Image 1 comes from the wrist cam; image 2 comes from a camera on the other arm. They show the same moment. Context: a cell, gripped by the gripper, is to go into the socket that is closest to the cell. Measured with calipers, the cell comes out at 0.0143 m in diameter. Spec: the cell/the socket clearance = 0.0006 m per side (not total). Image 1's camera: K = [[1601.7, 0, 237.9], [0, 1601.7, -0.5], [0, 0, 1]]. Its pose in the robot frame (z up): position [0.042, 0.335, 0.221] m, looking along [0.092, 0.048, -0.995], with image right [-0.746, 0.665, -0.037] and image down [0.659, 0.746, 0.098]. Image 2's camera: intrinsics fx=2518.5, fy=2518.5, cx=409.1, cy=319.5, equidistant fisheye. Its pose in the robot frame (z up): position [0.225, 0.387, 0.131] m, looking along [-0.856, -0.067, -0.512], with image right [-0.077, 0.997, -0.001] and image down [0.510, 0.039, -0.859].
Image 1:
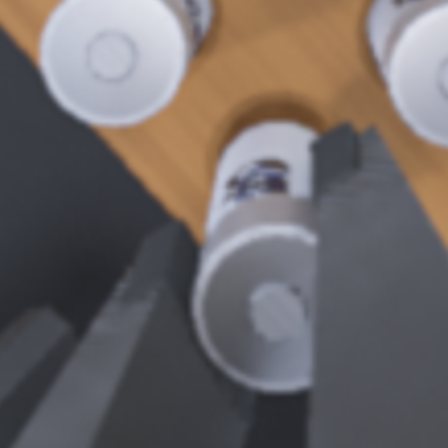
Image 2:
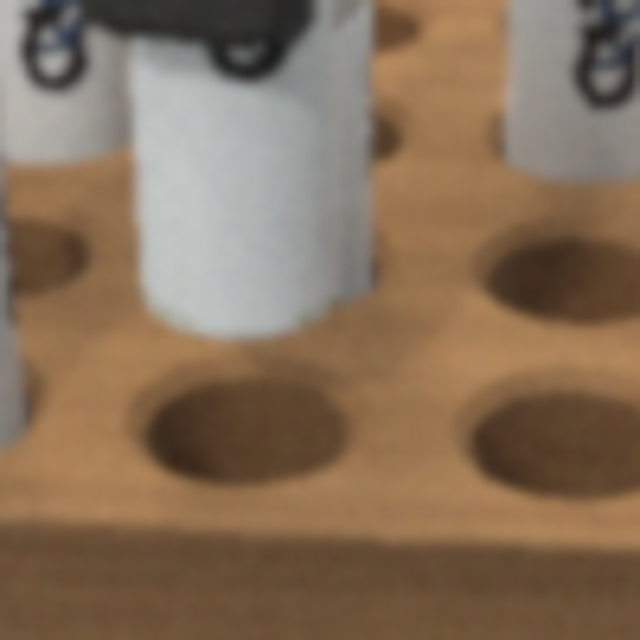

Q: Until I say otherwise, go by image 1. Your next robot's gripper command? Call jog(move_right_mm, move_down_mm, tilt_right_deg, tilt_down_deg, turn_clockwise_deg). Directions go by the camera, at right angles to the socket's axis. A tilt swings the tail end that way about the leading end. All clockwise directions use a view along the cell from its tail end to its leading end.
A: jog(0.0, 0.0, -1, 0, 0)
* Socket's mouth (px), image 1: (280, 164)
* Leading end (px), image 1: (279, 183)
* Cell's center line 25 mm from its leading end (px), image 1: (278, 236)
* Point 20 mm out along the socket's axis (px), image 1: (278, 201)
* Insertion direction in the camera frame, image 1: [0.04, -0.10, 0.99]
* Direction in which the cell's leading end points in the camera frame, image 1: [0.03, -0.10, 0.99]
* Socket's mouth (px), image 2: (246, 417)
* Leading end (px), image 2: (241, 291)
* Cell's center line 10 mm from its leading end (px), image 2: (238, 167)
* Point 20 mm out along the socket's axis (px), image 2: (237, 178)
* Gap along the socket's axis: 1.1 cm
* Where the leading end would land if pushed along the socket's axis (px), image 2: (247, 417)
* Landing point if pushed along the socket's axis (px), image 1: (280, 164)
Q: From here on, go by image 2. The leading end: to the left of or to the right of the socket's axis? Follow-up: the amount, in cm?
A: 0.0 cm
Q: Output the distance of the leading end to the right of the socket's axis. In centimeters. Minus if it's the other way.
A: 0.0
